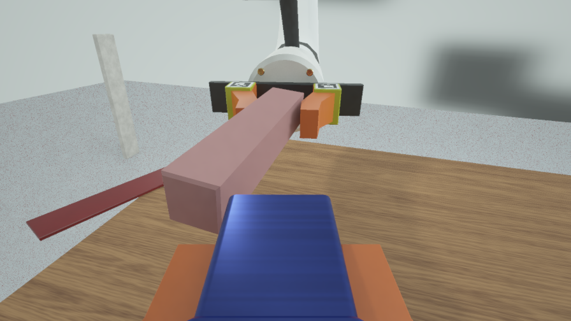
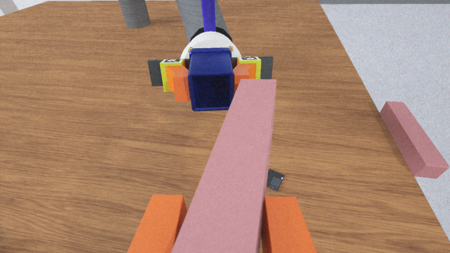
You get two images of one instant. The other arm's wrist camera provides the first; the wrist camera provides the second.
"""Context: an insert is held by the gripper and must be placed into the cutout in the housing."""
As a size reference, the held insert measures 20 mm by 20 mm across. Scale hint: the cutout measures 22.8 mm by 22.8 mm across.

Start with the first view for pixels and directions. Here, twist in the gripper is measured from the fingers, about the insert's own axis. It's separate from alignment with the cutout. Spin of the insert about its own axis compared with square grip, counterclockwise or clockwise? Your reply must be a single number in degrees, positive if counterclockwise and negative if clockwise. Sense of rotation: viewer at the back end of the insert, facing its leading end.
5

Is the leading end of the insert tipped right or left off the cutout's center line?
left

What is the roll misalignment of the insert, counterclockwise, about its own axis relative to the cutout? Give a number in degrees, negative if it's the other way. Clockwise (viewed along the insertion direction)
5

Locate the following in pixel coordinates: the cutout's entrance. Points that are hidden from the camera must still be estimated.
[280, 231]

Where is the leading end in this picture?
[191, 205]

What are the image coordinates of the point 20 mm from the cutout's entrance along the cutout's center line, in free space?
[281, 190]

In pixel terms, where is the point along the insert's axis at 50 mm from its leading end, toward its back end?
[253, 140]

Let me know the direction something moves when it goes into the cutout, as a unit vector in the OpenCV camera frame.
[0.00, 0.50, -0.87]

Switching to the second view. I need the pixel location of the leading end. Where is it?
[258, 93]

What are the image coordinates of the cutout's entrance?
[211, 93]

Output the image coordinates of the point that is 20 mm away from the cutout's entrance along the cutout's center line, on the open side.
[212, 111]

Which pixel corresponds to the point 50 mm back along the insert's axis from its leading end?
[244, 153]

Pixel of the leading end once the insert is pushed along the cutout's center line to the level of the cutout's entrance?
[256, 87]

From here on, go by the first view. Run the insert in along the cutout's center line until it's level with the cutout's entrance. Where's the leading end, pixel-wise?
[182, 223]
